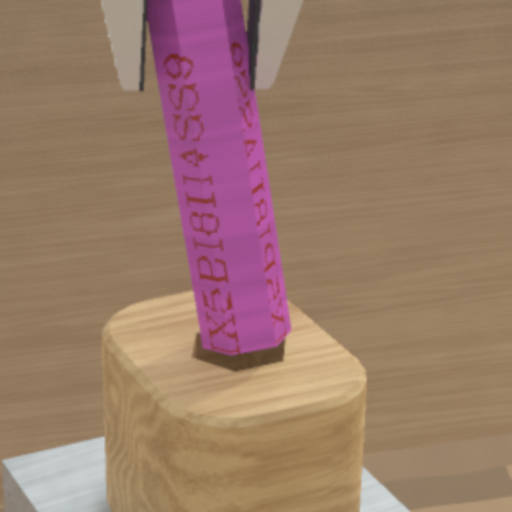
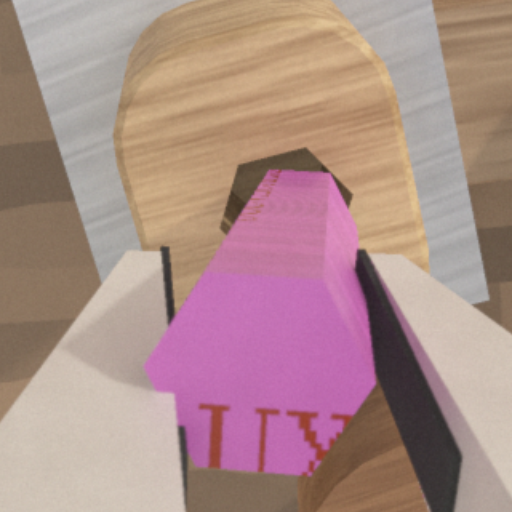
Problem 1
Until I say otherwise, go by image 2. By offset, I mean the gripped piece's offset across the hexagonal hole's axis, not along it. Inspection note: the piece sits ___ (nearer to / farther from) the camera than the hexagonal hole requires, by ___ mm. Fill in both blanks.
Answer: Farther from, 1 mm
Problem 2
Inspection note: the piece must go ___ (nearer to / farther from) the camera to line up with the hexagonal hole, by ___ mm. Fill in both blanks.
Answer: Nearer to, 1 mm
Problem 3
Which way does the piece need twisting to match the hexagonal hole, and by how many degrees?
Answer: Counterclockwise, 17°
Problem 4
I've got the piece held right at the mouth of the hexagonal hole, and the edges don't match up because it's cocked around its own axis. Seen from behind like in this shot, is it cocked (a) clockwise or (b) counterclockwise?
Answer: a
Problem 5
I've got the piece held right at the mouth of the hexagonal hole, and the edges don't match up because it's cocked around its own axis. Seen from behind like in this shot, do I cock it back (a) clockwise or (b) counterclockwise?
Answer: b
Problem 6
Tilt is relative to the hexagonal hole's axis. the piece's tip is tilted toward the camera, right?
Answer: no
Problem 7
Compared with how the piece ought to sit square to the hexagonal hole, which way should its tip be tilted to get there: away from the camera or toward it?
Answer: Toward it
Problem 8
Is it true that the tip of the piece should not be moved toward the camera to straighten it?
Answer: No
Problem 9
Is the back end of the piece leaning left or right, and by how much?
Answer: Left, 4°
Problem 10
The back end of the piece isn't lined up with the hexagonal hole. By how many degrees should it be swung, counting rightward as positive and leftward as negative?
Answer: +4°
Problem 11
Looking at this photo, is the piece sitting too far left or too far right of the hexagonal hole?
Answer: It's sitting too far right.
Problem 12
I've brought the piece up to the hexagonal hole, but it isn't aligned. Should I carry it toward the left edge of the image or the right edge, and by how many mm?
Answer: The left edge, 1 mm
